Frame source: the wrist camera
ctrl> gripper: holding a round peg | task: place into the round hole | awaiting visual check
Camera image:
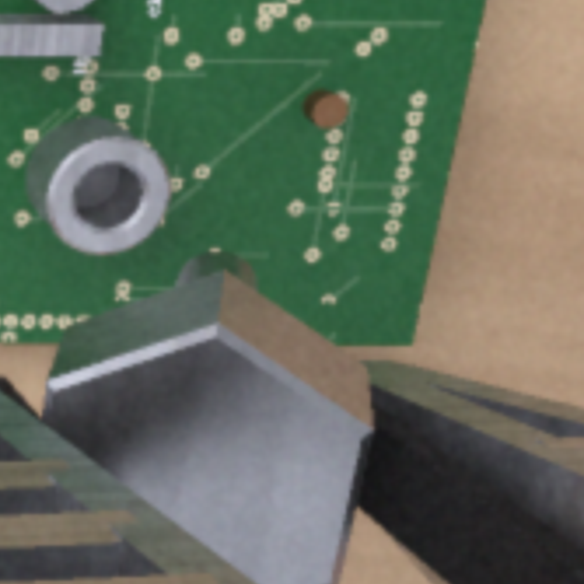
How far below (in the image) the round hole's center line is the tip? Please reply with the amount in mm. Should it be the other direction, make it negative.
-0.6

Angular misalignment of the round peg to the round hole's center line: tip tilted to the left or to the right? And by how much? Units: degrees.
right, 22°

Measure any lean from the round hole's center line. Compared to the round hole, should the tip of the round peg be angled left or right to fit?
Left.

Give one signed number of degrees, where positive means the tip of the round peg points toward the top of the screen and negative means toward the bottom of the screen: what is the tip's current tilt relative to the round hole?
2

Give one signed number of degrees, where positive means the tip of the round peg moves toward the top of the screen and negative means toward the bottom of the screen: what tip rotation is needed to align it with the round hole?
-2
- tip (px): (217,285)
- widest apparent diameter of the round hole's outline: 71 px
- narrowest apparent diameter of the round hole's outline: 61 px
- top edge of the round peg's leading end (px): (223,250)
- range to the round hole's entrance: 14.5 cm
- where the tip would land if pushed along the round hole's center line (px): (112,191)
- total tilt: 22°
